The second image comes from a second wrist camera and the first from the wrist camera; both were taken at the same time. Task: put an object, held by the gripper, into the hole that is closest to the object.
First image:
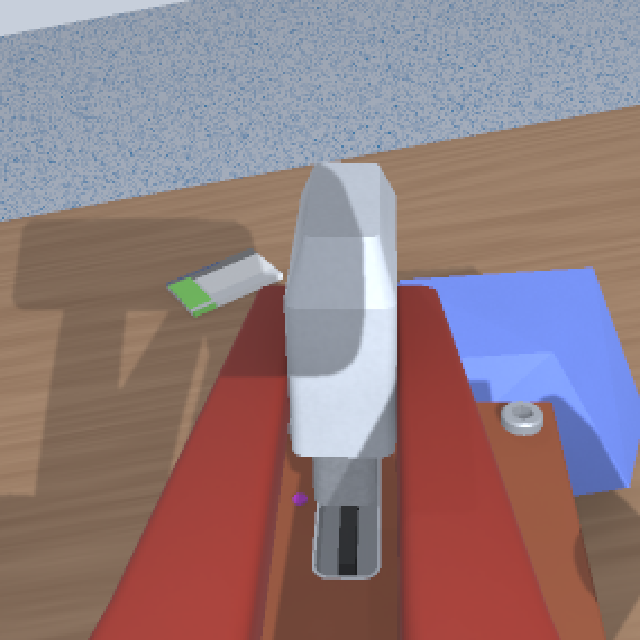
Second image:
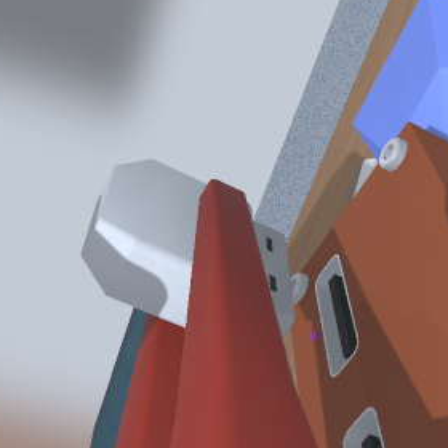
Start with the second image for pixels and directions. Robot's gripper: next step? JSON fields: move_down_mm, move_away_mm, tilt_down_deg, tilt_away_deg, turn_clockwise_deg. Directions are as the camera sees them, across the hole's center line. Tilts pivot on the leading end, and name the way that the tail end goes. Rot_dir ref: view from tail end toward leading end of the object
{"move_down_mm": 0.0, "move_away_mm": 0.0, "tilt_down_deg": 0, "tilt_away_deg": 0, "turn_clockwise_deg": 0}
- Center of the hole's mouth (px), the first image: [348, 500]
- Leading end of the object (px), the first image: [348, 435]
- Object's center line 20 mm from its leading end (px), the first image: [346, 310]
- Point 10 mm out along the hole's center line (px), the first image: [348, 445]
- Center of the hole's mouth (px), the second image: [334, 311]
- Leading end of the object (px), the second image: [279, 287]
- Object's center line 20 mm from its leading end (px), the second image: [180, 243]
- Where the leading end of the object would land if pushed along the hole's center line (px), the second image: [335, 311]
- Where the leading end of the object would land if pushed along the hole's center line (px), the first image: [349, 500]
